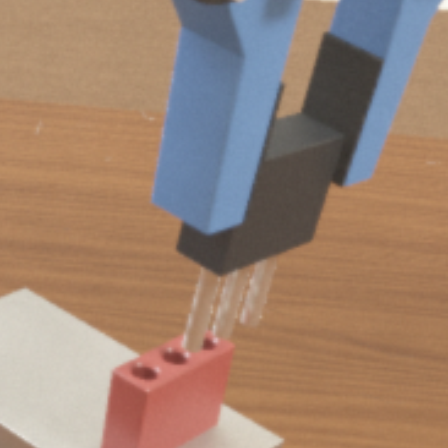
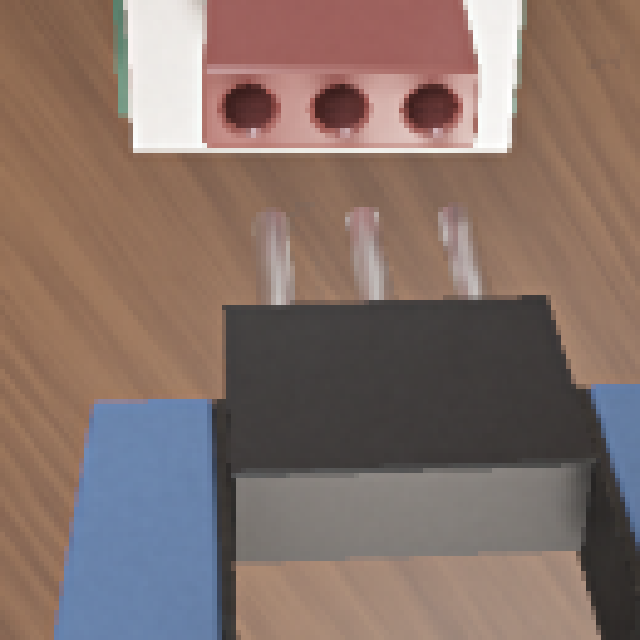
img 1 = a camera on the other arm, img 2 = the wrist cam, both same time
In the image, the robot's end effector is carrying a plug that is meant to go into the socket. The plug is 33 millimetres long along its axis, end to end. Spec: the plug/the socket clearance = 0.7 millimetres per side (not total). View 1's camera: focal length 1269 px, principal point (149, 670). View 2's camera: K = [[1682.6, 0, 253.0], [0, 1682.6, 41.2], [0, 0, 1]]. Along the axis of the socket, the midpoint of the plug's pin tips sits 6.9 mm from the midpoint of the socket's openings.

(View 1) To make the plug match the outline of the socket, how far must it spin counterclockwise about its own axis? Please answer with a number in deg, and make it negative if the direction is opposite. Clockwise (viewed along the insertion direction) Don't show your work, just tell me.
0.0
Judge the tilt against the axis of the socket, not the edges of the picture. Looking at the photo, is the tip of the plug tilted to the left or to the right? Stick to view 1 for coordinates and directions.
To the left.
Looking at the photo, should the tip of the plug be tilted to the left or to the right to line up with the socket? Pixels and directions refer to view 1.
To the right.
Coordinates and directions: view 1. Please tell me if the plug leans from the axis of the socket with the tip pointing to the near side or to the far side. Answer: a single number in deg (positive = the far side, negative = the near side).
-1.3
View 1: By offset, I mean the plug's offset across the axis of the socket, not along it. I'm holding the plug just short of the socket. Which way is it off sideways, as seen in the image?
Right.
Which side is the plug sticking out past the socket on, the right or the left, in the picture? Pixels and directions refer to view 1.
right
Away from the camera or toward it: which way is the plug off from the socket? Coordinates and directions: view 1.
toward
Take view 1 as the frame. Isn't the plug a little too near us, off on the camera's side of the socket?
Yes
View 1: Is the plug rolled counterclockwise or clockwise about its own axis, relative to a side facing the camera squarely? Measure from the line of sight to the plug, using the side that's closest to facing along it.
Clockwise
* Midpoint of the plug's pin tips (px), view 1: (221, 334)
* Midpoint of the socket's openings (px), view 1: (175, 356)
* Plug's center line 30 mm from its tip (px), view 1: (270, 157)
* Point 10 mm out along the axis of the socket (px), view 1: (185, 303)
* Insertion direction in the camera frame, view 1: [-0.15, 0.70, 0.70]
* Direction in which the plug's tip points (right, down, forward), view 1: [-0.21, 0.70, 0.68]
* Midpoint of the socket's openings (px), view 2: (340, 110)
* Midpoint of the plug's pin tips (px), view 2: (362, 221)
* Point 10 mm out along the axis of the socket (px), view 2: (344, 173)
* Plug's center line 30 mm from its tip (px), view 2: (406, 480)
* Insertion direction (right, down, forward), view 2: [0.01, -0.49, 0.87]
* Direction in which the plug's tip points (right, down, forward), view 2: [-0.05, -0.52, 0.85]
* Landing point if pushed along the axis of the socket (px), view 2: (358, 176)
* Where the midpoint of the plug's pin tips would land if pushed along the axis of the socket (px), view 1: (213, 370)
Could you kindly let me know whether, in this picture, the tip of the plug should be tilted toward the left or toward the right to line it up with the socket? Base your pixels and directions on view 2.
The tip should be tilted toward the right.
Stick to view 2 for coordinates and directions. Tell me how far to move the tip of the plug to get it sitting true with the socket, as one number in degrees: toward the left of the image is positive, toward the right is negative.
-2.8°
